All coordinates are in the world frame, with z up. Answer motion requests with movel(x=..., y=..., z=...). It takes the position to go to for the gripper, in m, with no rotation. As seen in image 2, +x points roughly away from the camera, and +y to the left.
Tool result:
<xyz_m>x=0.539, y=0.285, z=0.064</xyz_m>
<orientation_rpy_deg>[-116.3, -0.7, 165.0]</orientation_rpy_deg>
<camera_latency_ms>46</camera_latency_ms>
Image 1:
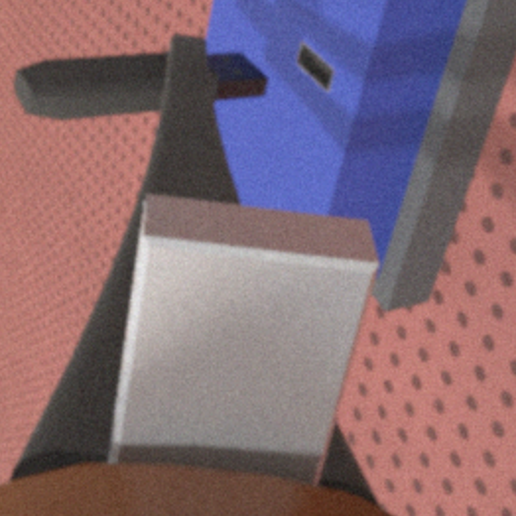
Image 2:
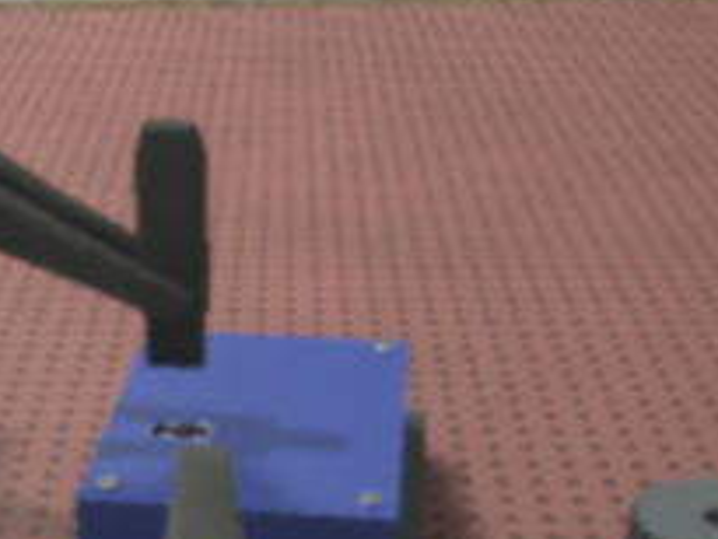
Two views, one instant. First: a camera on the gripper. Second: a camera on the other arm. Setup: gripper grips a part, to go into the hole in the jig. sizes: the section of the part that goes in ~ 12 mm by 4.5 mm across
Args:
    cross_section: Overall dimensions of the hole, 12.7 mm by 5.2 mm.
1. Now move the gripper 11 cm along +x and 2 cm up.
movel(x=0.649, y=0.285, z=0.084)
